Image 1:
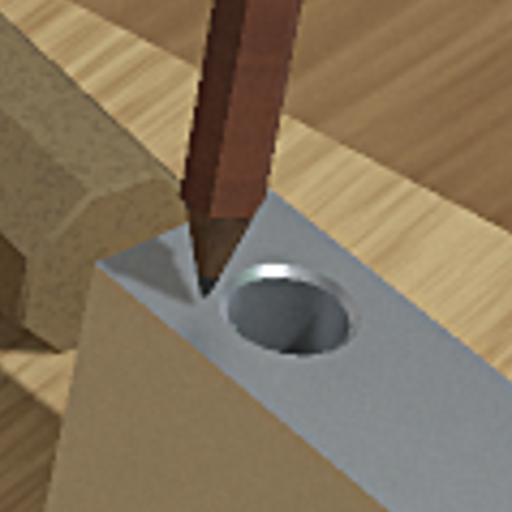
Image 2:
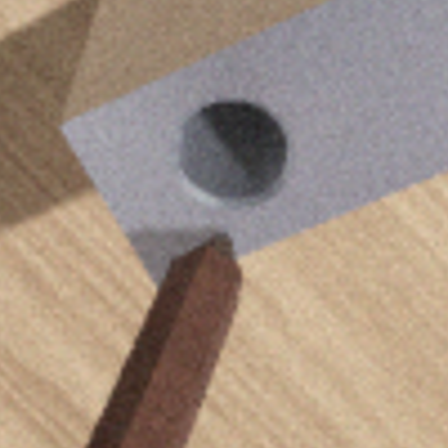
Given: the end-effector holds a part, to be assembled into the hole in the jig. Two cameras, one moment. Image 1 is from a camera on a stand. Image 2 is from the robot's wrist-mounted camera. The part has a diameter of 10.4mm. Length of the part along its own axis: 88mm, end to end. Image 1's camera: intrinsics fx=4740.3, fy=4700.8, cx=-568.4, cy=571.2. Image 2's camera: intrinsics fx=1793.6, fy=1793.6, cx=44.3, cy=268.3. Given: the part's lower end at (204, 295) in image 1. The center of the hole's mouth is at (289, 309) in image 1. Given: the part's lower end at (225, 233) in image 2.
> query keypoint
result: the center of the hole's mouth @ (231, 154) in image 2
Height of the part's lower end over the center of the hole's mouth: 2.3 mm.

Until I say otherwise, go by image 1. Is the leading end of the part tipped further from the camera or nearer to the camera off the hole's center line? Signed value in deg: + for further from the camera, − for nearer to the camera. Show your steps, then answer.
If it were straight, the part would be seen about 51° from end-on
It's seen about 59° from end-on
Its tail end leans 59 - 51 = 8° further from the camera, so its leading end points nearer to the camera
Answer: -8
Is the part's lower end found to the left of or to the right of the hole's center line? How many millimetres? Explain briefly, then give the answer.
Leading end at (204, 295), hole at (289, 309)
Gap along the axis ≈ 2.3 mm
Pushed straight in, it lands at (201, 310)
Its miss has a component of 86.0 px to the left
Scale that way ≈ 8.48 px/mm
Offset = 86.0 / 8.48 = 10.1 mm
Answer: 10.1 mm left
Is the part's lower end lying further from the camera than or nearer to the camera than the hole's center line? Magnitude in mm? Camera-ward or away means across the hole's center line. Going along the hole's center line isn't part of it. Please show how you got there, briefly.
Image 1: leading end at (204, 295), hole at (289, 309)
Image 2: leading end at (225, 233), hole at (231, 154)
Let g be the gap along the axis, d the offset away from image 1's camera, and s the offset to the right in image 1
s ≈ -10.1 mm
In image 1 it looks -0.5 mm out along the axis: 0.78 g + 0.62 d + 0.01 s = -0.5
In image 2 it looks 0.5 mm across the axis (right is positive): -0.96 d + 0.29 s = 0.5
Solving: g = 2.3 mm, d = -3.6 mm
Answer: 3.6 mm nearer
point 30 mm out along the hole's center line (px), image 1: (337, 112)
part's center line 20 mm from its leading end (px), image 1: (230, 151)
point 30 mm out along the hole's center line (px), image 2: (218, 263)
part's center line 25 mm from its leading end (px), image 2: (188, 324)
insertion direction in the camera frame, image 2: [0.14, -0.49, 0.86]
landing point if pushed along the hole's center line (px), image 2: (226, 225)
